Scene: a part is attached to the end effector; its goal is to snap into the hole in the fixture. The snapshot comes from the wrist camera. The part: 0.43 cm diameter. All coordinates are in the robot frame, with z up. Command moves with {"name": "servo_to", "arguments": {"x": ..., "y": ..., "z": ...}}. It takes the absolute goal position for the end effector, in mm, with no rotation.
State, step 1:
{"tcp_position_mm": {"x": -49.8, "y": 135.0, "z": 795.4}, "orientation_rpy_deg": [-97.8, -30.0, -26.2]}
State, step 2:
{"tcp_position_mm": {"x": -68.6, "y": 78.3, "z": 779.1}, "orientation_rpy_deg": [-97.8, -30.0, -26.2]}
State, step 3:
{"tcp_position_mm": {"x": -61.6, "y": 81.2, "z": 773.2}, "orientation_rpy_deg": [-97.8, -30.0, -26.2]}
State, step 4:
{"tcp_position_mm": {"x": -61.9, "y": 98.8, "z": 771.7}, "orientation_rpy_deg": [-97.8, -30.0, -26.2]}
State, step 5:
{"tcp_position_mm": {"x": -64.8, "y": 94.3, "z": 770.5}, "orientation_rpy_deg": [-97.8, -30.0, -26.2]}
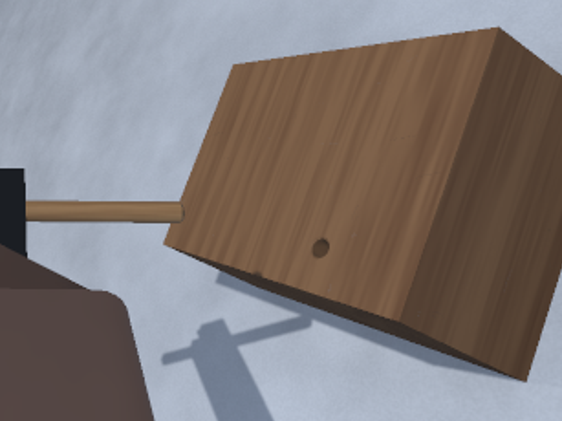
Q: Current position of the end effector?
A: {"x": -64.8, "y": 94.3, "z": 770.5}
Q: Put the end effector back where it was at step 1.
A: {"name": "servo_to", "arguments": {"x": -49.8, "y": 135.0, "z": 795.4}}
